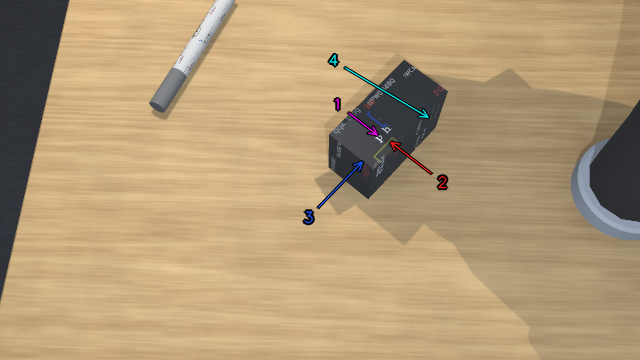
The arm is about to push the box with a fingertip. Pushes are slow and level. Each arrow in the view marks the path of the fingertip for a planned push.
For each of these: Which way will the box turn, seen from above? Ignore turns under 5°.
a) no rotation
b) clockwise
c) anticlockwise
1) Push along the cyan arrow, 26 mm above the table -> b
